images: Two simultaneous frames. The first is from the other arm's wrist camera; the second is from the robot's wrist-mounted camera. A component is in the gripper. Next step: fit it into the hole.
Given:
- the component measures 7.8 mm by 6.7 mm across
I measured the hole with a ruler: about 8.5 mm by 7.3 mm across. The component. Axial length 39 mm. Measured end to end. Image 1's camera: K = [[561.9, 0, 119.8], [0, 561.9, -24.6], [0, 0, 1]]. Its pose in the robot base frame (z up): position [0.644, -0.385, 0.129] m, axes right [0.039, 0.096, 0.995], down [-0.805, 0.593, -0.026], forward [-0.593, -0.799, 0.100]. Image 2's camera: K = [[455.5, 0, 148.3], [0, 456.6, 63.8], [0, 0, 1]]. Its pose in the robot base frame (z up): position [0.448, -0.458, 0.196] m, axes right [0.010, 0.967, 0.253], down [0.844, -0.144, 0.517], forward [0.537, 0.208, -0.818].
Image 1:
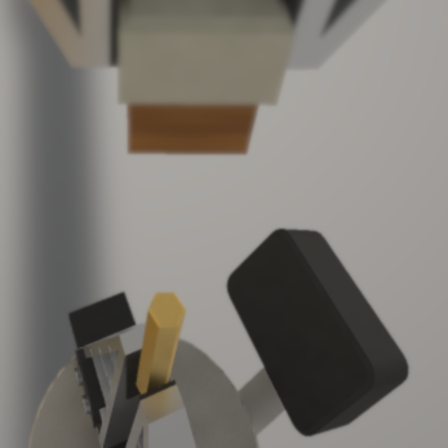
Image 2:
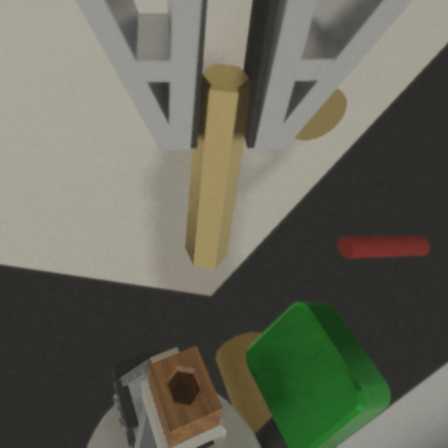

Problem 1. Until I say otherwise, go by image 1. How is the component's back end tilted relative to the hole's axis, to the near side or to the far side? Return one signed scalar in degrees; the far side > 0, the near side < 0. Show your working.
Tip at (167, 308)
30 mm back along its center line: (155, 369)
If it were straight, that would be at (158, 366)
The difference has a component of 3.9 px to the near side
At about 4.87 px/mm, that's 3.9 / 4.87 = 0.8 mm
Its back end leans asin(0.8 / 30) = 2° that way, so its tip points to the far side
Final answer: -2
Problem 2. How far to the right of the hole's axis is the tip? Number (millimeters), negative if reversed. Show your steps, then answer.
Tip at (167, 308), hole at (182, 111)
Gap along the axis ≈ 59.1 mm
Pushed straight in, it lands at (195, 118)
Its miss has a component of 13.8 px right
Scale that way ≈ 7.18 px/mm
Offset = 13.8 / 7.18 = 1.9 mm
Final answer: 1.9
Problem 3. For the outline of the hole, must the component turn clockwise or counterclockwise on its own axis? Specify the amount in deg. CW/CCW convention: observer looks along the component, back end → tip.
counterclockwise, 1°
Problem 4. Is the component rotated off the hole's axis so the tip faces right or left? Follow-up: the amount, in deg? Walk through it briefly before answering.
Tip at (167, 308)
30 mm back along its center line: (155, 369)
If it were straight, that would be at (158, 366)
The difference has a component of 3.1 px left
At about 4.35 px/mm, that's 3.1 / 4.35 = 0.7 mm
Its back end leans asin(0.7 / 30) = 1° that way, so its tip points right
Final answer: right, 1°
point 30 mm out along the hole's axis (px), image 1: (168, 225)
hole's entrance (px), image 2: (184, 385)
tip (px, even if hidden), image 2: (205, 253)
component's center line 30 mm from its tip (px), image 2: (219, 127)
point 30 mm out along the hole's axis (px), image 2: (189, 326)
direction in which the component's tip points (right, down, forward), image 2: [-0.01, 0.85, 0.53]
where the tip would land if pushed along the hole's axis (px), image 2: (190, 391)
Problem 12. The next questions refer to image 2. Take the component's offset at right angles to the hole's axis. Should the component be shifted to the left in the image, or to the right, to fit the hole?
It should be shifted to the left.
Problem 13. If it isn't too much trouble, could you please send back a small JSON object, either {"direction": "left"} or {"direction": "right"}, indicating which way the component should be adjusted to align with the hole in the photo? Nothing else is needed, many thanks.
{"direction": "left"}
